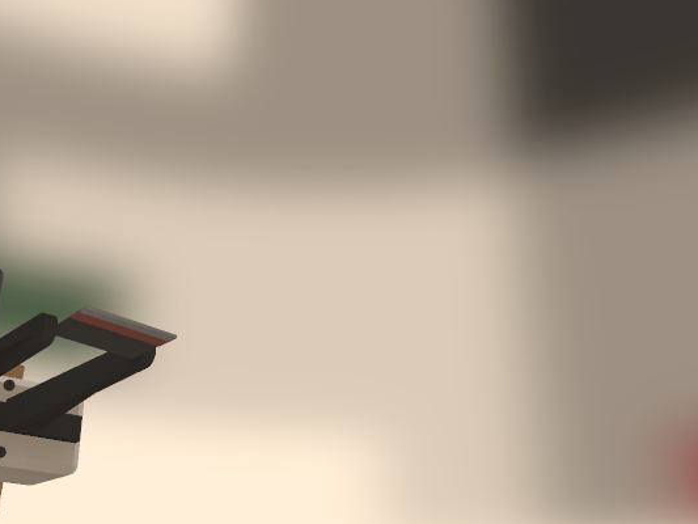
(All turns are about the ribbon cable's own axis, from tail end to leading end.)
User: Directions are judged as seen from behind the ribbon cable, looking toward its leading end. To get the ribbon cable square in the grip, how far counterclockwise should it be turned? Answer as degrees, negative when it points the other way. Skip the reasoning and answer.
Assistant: -4
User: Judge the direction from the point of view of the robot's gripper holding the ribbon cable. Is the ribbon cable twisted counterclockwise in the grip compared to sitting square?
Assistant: yes
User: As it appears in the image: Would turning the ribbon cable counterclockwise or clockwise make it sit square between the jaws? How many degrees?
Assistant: counterclockwise, 4°
